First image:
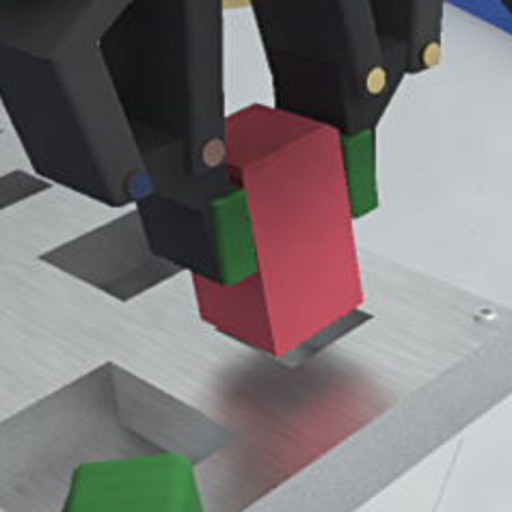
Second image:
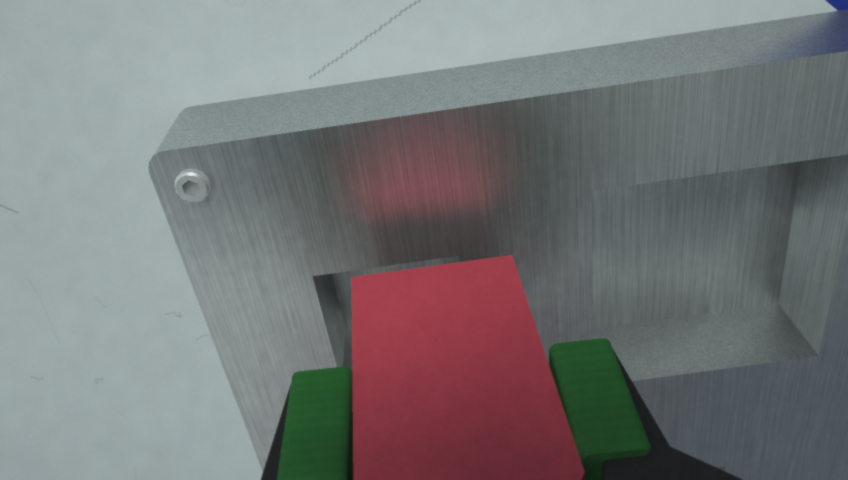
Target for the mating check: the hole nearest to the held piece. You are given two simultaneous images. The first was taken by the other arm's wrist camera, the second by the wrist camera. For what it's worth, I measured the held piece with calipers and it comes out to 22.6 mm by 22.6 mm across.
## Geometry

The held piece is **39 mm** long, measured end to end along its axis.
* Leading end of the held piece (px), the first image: (283, 315)
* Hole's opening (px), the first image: (294, 322)
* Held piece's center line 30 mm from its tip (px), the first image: (257, 178)
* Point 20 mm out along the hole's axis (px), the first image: (284, 236)
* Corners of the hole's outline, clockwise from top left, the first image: (213, 329), (296, 281), (374, 316), (292, 368)
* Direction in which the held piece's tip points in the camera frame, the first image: [0.12, 0.88, 0.46]
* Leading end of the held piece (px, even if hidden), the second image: (438, 321)
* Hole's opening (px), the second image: (398, 324)
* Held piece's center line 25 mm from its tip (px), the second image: (460, 456)
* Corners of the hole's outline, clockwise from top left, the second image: (312, 276), (461, 255), (475, 367), (341, 385)
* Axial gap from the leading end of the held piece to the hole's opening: 6.9 mm
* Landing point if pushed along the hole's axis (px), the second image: (435, 294)
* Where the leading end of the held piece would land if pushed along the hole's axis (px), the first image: (286, 345)
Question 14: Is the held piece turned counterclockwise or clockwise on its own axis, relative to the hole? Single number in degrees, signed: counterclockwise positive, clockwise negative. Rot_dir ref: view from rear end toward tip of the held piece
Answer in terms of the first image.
-2
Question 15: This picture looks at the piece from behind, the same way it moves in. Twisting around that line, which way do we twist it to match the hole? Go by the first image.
Counterclockwise.
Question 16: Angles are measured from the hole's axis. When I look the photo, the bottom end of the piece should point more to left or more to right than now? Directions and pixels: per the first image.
left
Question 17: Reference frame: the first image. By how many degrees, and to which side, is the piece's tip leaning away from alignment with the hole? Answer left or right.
3 degrees, right
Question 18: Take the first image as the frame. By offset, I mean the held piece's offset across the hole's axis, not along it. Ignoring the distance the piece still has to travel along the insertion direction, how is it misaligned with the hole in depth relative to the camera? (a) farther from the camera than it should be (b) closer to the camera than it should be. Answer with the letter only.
b
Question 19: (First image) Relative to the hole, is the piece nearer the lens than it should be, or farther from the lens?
Nearer
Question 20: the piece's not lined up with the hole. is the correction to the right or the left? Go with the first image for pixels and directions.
to the right
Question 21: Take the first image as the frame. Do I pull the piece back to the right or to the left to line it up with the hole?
right
